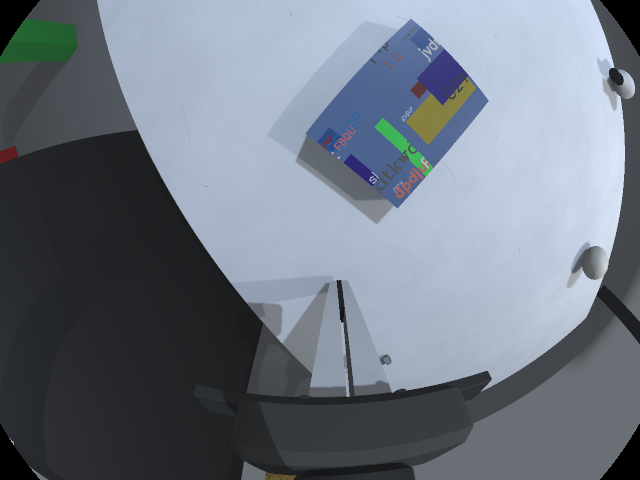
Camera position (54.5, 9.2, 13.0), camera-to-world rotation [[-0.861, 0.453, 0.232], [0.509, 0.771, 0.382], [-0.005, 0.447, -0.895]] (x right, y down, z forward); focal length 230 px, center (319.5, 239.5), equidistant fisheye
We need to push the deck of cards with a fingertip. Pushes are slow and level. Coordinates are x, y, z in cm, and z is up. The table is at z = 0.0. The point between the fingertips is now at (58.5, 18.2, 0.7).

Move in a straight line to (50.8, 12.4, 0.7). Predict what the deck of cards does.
It slides, and turns counterclockwise by about 15° (seen from above).

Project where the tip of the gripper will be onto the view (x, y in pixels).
(409, 154)

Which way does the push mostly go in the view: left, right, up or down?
up

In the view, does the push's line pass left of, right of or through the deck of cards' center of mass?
Right of it

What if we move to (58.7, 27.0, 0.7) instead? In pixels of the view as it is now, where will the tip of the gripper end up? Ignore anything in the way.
(380, 350)

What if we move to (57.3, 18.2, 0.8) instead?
(353, 281)
